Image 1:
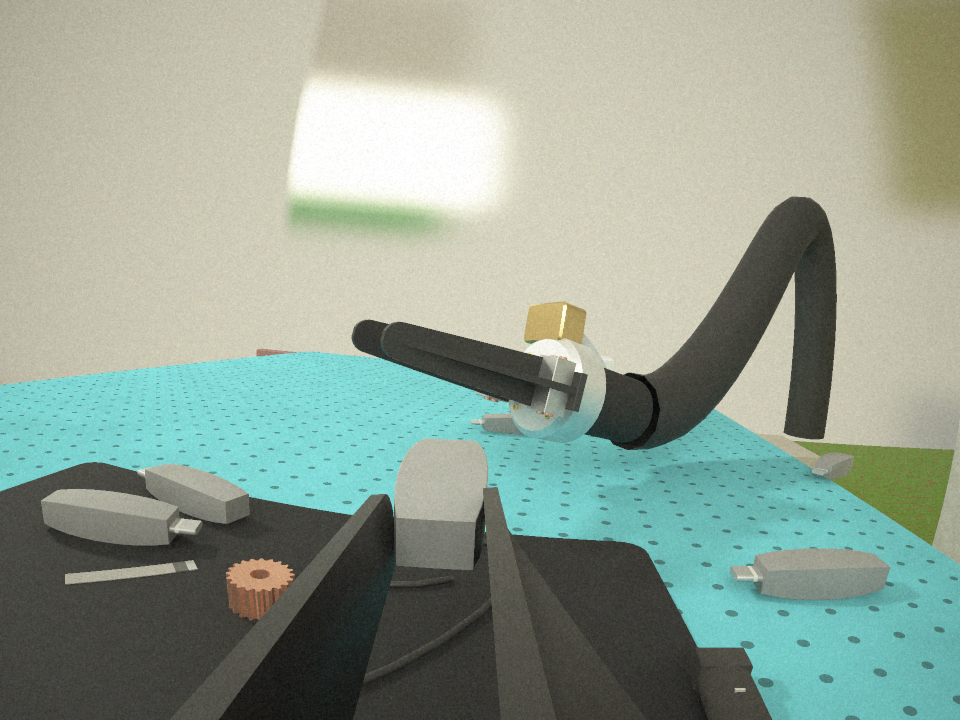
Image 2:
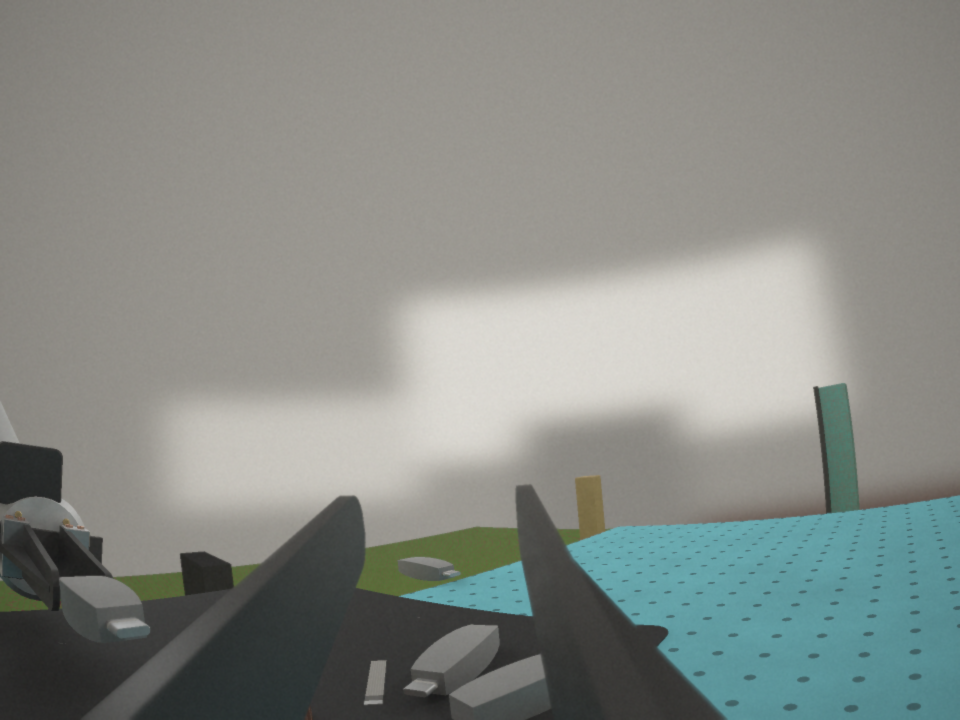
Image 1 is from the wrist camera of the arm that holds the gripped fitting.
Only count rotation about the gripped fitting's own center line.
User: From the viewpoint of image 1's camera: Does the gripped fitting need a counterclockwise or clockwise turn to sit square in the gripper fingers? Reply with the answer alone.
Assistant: counterclockwise

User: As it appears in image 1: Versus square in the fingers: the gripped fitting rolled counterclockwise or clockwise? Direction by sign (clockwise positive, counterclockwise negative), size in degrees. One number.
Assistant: 7

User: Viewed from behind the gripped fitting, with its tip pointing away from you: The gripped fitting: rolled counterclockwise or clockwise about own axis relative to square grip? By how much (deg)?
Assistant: clockwise, 7°
